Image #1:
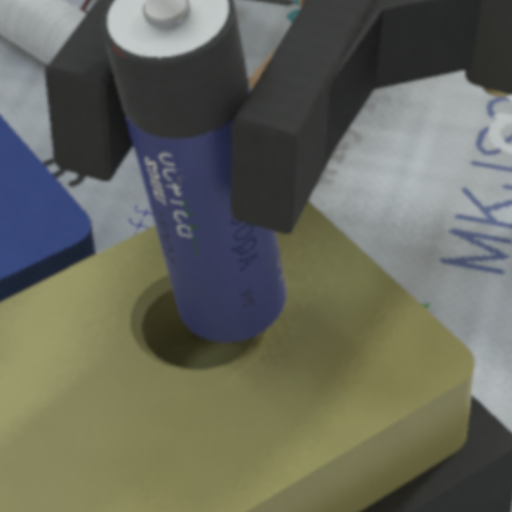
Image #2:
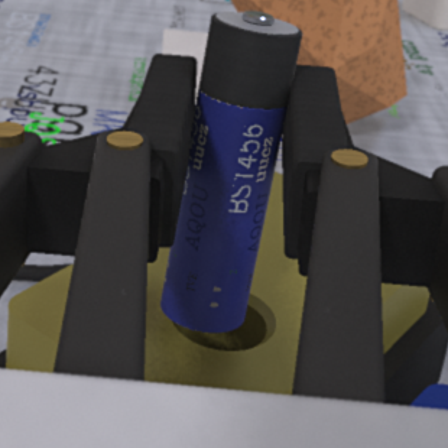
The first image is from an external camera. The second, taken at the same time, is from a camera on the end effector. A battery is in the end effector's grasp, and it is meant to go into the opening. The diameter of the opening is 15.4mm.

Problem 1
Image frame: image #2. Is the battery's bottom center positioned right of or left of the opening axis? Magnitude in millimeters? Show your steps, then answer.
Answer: Bottom at (202, 311), opening at (223, 316)
Gap along the axis ≈ 2.3 mm
Pushed straight in, it lands at (200, 323)
Its miss has a component of 21.7 px left
Scale that way ≈ 5.91 px/mm
Offset = 21.7 / 5.91 = 3.7 mm
Answer: left, 3.7 mm

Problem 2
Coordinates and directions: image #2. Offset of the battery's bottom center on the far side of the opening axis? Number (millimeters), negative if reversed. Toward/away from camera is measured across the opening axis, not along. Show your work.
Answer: Image #2: bottom at (202, 311), opening at (223, 316)
Image #1: bottom at (232, 299), opening at (199, 317)
Let g be the gap along the axis, d the offset away from image #2's camera, and s the offset to the right in image #2
s ≈ -3.7 mm
In image #2 it looks 0.3 mm out along the axis: 0.81 g + 0.58 d + 0.01 s = 0.3
In image #1 it looks 2.1 mm out along the axis: 0.67 g - 0.66 d + 0.34 s = 2.1
Solving: g = 2.4 mm, d = -2.7 mm
Answer: -2.7

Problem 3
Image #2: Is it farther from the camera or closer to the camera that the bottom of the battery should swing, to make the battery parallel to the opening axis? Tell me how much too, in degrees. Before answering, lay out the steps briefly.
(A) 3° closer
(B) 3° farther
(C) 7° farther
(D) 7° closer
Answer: Bottom at (202, 311)
50 mm back along its center line: (257, 22)
If it were straight, that would be at (238, 30)
The difference has a component of 13.1 px farther from the camera
At about 2.1 px/mm, that's 13.1 / 2.1 = 6.2 mm
Its top leans asin(6.2 / 50) = 7° that way, so its bottom points closer to the camera
Answer: C

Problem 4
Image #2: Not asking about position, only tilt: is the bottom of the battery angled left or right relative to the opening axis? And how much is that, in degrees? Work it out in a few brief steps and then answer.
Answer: Bottom at (202, 311)
50 mm back along its center line: (257, 22)
If it were straight, that would be at (238, 30)
The difference has a component of 17.8 px right
At about 6.66 px/mm, that's 17.8 / 6.66 = 2.7 mm
Its top leans asin(2.7 / 50) = 3° that way, so its bottom points left
Answer: left, 3°
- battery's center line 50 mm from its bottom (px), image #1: (167, 13)
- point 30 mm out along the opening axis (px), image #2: (245, 160)
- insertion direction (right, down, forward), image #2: [-0.11, 0.92, 0.38]
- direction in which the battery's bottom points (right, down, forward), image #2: [-0.17, 0.95, 0.26]
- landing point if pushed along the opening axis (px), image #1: (232, 311)

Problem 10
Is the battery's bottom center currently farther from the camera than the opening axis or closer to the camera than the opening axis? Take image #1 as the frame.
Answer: farther

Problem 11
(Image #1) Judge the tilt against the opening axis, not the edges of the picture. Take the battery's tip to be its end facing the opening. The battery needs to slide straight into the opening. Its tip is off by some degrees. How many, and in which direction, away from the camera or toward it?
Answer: 5 degrees, away from the camera.

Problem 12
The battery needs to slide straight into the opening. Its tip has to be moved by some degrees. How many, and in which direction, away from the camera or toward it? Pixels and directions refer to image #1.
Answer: 5 degrees, toward the camera.
